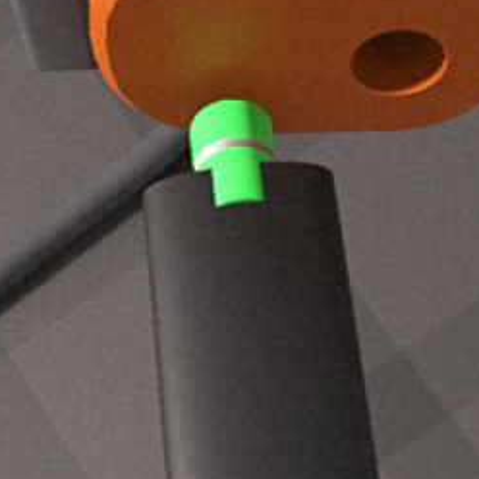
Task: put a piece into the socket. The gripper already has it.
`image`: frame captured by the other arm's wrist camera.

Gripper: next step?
Swing the piece's tail end 6 deg to the left, pivoting on its tip. Move the piece 11.0 mm to the right and 3.7 mm toward the viewer. Then guide it straight in.
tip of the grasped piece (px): (230, 125)
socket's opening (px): (398, 63)
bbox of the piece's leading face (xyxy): [190, 98, 270, 151]
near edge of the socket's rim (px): (400, 31)
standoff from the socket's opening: 1.6 mm
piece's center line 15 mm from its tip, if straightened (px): (227, 323)
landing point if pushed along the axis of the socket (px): (230, 106)
